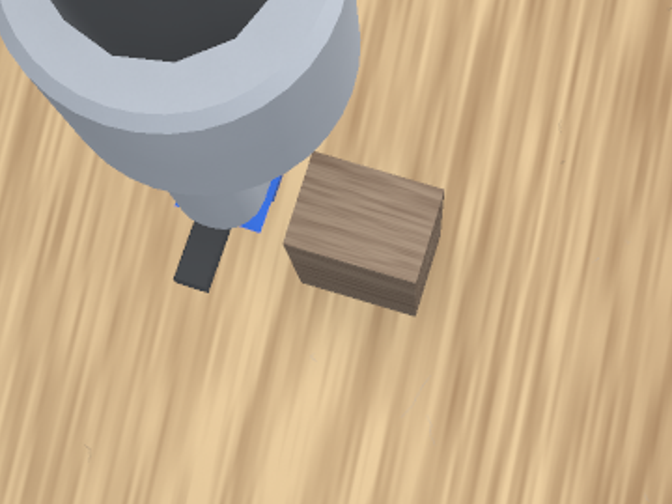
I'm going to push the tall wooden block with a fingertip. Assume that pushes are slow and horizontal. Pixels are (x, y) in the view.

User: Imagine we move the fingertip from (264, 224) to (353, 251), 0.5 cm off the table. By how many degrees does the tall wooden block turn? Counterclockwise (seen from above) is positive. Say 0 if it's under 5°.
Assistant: 0
